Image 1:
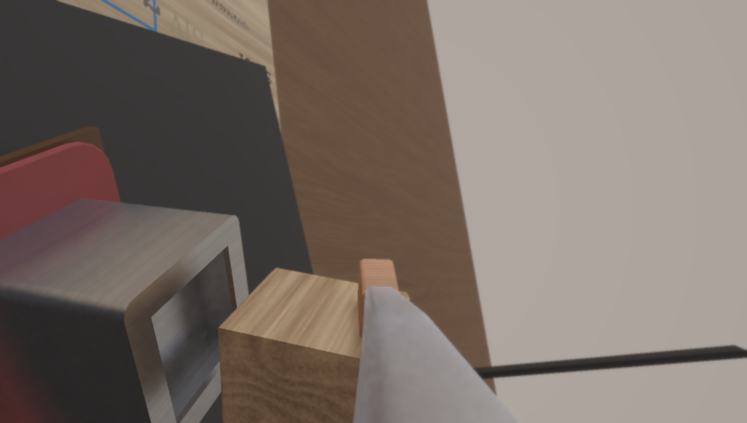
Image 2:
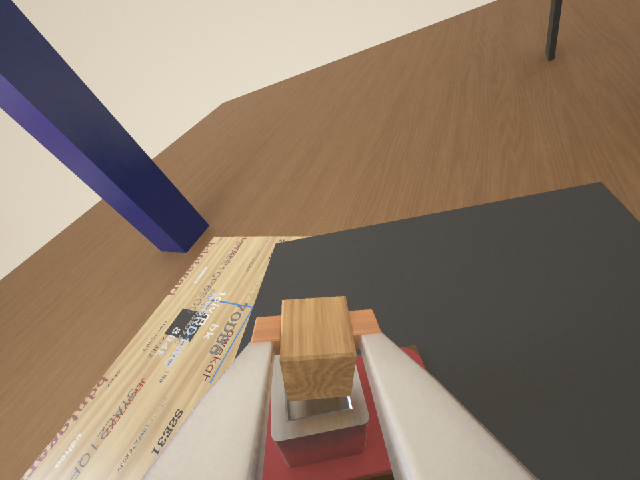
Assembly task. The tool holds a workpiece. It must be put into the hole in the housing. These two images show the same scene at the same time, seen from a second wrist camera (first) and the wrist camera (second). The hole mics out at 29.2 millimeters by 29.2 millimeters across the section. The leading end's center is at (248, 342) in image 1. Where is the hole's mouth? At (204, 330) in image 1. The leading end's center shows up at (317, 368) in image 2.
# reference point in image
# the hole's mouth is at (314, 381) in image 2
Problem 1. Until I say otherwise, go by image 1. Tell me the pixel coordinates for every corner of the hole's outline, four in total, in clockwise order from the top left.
(155, 318), (226, 250), (239, 339), (179, 419)

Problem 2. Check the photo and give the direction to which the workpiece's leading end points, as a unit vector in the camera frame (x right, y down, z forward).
[-0.97, -0.15, 0.20]

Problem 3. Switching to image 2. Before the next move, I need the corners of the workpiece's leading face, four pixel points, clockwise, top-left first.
(290, 345), (340, 342), (348, 394), (290, 399)

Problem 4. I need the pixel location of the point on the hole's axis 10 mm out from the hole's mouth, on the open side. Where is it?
(313, 372)

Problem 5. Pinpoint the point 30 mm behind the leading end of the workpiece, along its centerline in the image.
(316, 333)

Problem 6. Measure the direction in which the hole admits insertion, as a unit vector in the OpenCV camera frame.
[0.07, 0.77, 0.64]

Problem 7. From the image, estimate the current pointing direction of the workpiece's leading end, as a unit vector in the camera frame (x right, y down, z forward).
[0.01, 0.77, 0.63]

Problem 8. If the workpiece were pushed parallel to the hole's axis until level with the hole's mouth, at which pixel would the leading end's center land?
(319, 379)

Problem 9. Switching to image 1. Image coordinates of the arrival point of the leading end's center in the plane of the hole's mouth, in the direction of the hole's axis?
(207, 335)

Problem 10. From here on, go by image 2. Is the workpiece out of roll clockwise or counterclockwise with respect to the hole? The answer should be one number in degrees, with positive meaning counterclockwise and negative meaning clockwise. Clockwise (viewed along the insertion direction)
-4.4

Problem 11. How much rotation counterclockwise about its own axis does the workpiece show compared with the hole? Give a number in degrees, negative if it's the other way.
-4.4

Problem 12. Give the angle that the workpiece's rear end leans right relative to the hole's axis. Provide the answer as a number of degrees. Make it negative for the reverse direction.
+3.2

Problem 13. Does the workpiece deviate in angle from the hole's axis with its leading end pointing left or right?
Left
